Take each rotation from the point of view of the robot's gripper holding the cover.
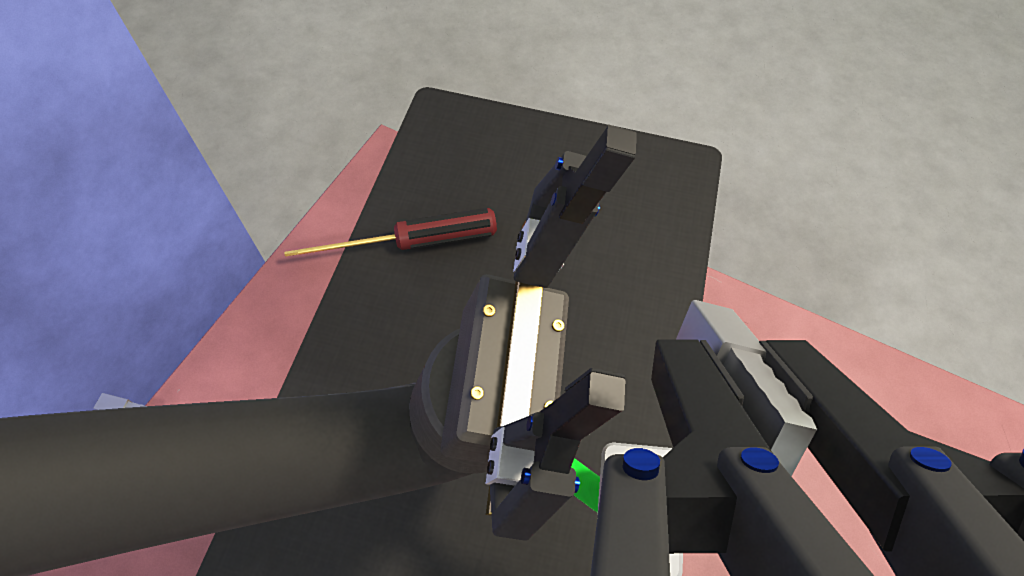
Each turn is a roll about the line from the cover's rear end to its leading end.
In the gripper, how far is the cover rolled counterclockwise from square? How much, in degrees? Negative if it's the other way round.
-14
